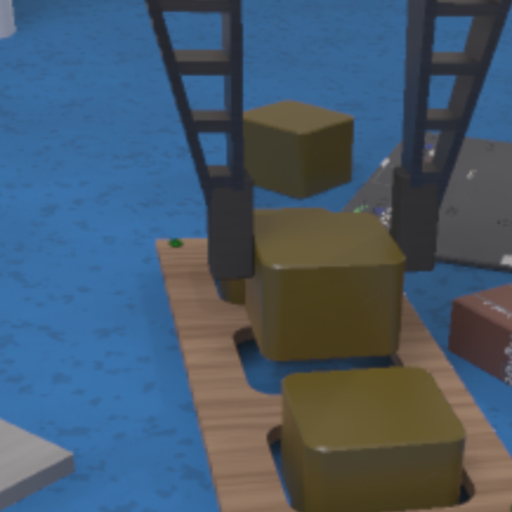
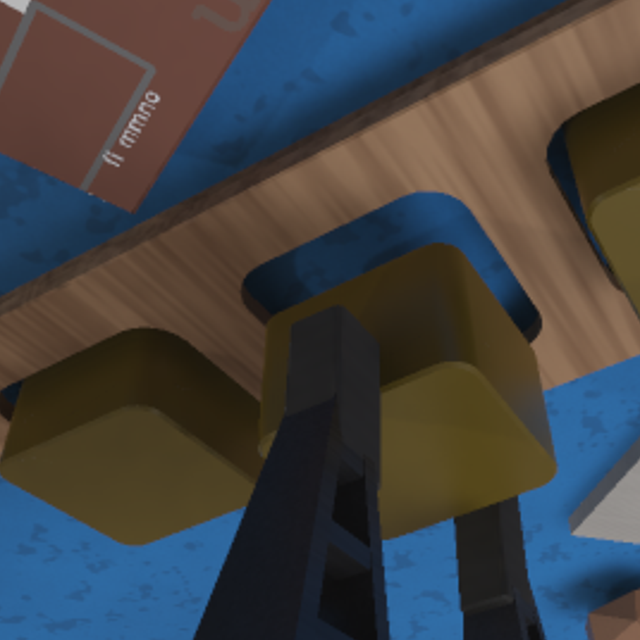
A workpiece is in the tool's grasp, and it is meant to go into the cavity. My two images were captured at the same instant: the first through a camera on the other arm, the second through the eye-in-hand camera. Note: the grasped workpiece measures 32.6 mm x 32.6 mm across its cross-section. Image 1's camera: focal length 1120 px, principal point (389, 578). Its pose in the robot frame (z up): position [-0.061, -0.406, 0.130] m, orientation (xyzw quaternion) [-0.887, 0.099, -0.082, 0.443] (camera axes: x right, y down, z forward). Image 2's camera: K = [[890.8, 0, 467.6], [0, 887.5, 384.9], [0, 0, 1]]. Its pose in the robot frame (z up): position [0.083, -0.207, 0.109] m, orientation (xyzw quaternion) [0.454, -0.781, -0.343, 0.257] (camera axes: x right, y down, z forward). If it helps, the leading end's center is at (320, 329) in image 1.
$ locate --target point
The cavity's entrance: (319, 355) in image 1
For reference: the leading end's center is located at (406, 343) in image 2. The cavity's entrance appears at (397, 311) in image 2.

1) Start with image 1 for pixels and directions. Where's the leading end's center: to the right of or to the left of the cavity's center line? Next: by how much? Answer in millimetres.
0.2 mm right
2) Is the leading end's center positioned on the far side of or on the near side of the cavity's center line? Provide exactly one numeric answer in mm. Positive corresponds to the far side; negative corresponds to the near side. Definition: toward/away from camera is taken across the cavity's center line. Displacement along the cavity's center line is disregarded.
-1.2
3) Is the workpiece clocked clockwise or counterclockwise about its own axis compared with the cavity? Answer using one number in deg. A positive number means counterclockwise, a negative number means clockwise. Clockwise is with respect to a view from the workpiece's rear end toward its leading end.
0
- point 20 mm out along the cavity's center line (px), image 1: (321, 277)
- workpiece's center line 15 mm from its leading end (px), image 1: (321, 269)
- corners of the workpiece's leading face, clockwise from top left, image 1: (245, 306), (368, 300), (400, 354), (266, 362)
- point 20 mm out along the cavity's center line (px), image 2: (402, 409)
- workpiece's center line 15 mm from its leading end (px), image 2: (411, 419)
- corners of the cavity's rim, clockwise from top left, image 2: (219, 284), (446, 175), (556, 336), (360, 415)
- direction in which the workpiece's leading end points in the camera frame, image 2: [-0.10, -0.77, 0.63]
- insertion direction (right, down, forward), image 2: [-0.09, -0.77, 0.63]
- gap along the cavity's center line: 7.3 mm
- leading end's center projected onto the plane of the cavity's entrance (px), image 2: (404, 309)
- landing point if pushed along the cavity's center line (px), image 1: (319, 357)
